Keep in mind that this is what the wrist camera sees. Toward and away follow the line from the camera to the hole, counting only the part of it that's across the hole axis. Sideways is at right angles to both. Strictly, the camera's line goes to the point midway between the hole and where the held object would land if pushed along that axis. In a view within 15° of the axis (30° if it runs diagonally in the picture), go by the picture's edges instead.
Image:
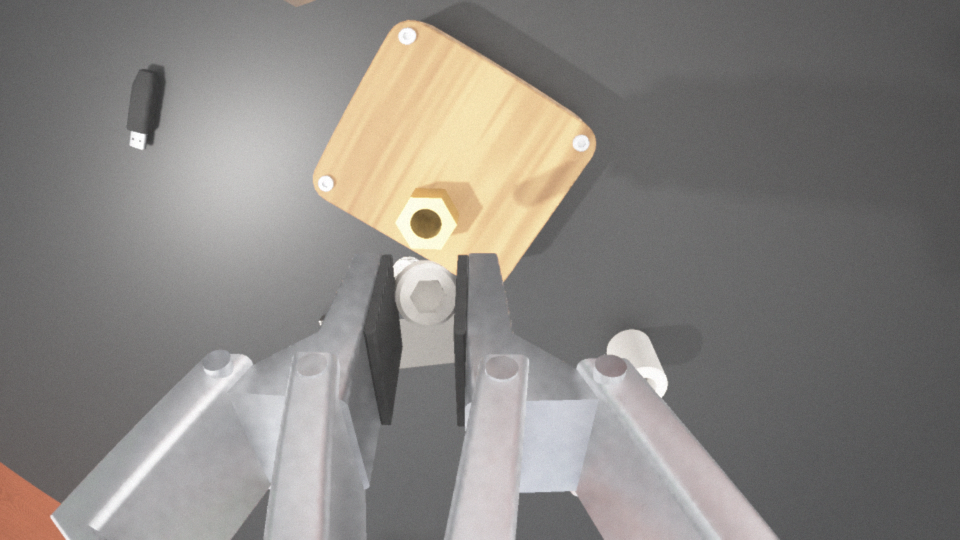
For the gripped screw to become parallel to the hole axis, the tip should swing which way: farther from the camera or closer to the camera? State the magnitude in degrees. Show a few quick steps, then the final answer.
Tip at (408, 272)
30 mm back along its center line: (425, 293)
If it were straight, that would be at (384, 333)
The difference has a component of 46.4 px closer to the camera
At about 4.43 px/mm, that's 46.4 / 4.43 = 10.5 mm
Its back end leans asin(10.5 / 30) = 20° that way, so its tip points farther from the camera
Answer: Closer, 20 deg
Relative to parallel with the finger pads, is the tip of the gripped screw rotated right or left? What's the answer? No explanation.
Left
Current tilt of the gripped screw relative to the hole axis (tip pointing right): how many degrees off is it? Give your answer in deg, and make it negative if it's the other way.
-9
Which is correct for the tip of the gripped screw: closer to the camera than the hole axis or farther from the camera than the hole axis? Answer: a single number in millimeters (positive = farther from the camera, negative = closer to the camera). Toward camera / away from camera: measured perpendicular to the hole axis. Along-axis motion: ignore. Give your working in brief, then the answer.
Tip at (408, 272), hole at (425, 223)
Gap along the axis ≈ 29.5 mm
Pushed straight in, it lands at (423, 231)
Its miss has a component of 7.9 px farther from the camera
Scale that way ≈ 3.17 px/mm
Offset = 7.9 / 3.17 = 2.5 mm
Answer: 2.5
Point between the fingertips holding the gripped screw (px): (428, 302)
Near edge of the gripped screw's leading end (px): (412, 257)
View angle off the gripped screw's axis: 10 deg
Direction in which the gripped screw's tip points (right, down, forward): [-0.24, -0.14, 0.96]
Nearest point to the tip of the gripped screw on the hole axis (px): (410, 263)
